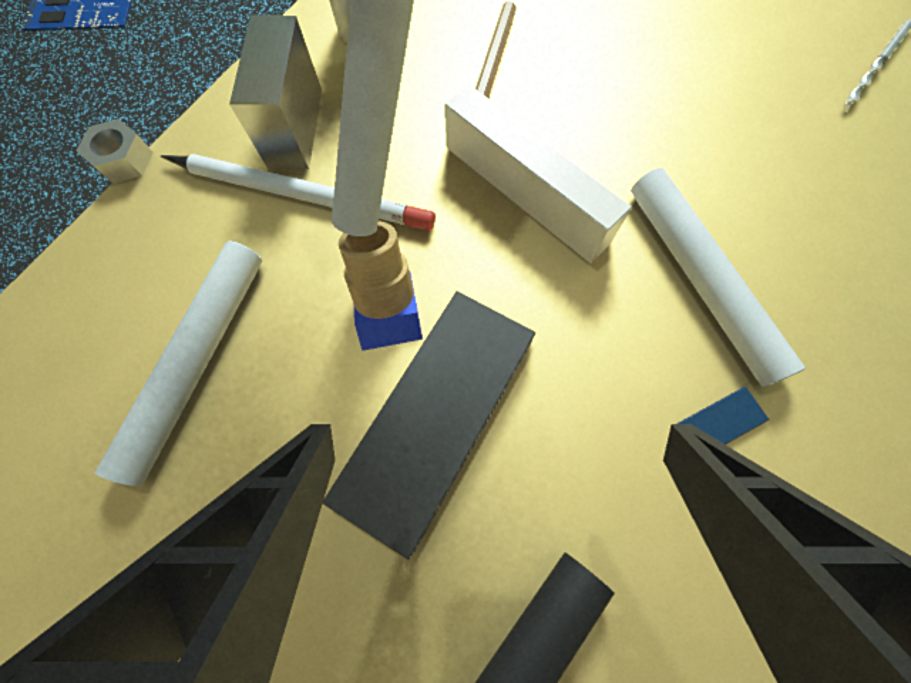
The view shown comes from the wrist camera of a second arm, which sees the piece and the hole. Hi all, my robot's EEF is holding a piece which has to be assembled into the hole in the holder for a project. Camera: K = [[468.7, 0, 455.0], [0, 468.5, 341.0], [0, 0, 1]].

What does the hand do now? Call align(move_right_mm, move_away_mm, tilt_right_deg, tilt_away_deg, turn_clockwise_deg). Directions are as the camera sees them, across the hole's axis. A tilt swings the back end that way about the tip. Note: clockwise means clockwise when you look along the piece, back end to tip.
align(3.1, 2.1, -21, -2, 0)
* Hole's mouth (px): [367, 238]
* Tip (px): [354, 223]
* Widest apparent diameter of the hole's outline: 45 px
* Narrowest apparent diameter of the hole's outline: 27 px
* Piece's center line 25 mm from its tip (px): [362, 160]
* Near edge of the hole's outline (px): [371, 251]
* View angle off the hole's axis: 54°
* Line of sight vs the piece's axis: 60°
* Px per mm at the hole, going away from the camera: 1.5
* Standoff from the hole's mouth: 9.3 mm
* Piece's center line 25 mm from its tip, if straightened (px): [336, 162]
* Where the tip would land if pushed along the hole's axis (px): [360, 243]
